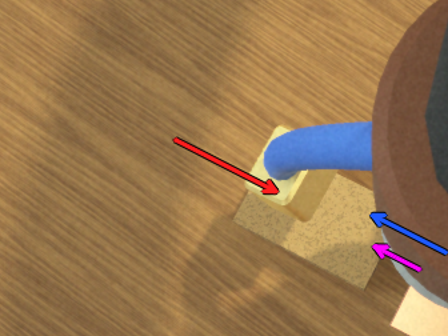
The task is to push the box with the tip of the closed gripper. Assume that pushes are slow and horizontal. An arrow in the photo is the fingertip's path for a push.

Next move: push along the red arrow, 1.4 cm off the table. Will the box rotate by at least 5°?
No.
